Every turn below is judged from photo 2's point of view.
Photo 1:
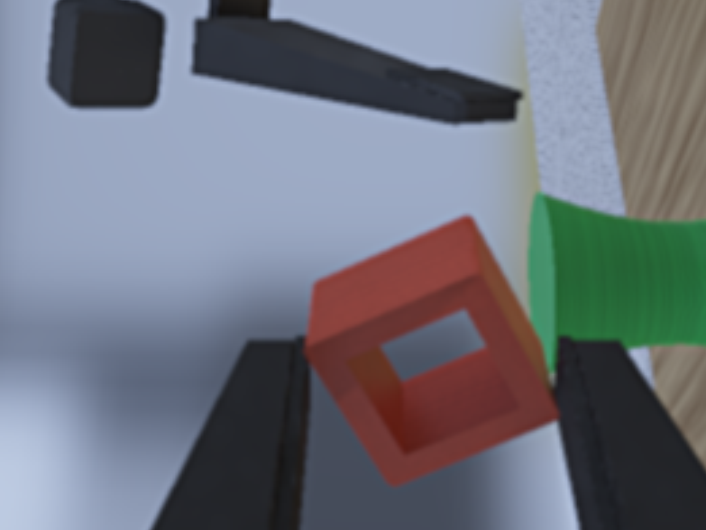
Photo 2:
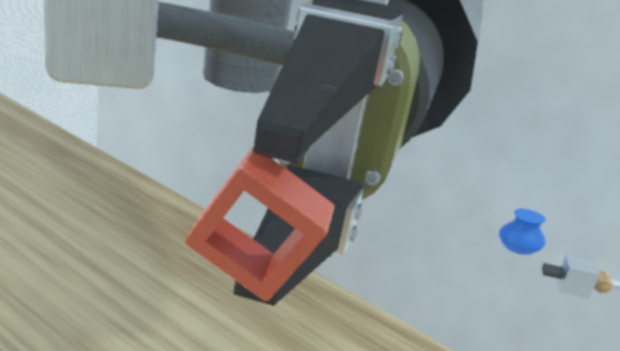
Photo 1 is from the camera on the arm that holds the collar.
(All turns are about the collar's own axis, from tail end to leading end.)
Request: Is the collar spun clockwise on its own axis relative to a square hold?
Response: yes
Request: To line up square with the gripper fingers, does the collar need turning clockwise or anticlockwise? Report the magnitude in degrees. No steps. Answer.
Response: anticlockwise, 27°
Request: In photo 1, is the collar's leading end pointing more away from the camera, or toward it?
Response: away
